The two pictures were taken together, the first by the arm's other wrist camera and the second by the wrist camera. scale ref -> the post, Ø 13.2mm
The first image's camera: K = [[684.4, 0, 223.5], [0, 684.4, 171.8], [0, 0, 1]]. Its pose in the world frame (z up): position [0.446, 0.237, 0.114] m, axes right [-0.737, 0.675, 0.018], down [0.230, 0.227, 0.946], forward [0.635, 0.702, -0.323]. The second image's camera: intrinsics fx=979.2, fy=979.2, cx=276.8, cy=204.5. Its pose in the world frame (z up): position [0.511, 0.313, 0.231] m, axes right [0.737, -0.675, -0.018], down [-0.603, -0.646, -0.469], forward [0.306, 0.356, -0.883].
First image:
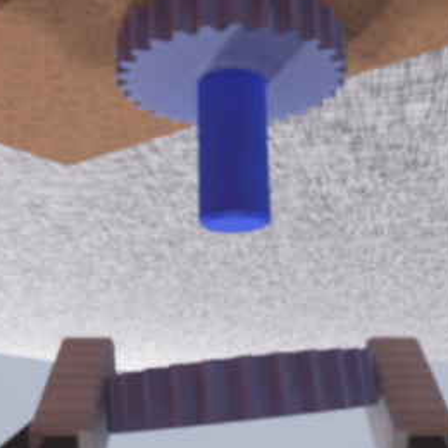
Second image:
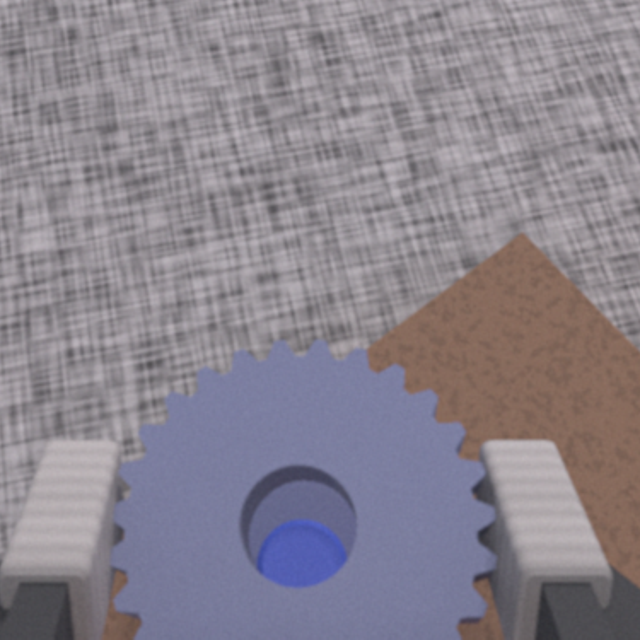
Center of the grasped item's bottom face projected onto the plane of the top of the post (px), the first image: (234, 225)
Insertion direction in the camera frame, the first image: [-0.02, -0.95, 0.32]
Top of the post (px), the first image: (234, 225)
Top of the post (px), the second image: (302, 565)

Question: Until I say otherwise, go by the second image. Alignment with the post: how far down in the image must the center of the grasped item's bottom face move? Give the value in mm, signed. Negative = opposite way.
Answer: 0
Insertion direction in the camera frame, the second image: [0.02, 0.47, 0.88]
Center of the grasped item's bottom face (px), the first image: (237, 365)
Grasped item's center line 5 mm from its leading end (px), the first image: (241, 396)
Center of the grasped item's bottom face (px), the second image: (303, 537)
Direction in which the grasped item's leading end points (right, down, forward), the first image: [-0.10, -0.94, 0.33]
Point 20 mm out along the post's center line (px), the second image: (303, 542)

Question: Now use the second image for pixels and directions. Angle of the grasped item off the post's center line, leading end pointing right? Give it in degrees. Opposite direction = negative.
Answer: 4.9

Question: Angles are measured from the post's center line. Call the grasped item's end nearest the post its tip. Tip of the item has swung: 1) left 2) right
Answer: 2
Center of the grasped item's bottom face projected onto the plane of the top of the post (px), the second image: (302, 565)
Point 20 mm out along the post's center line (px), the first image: (237, 339)

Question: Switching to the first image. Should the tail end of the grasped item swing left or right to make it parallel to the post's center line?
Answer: Left

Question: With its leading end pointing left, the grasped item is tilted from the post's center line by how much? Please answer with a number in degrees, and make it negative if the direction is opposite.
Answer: 4.9
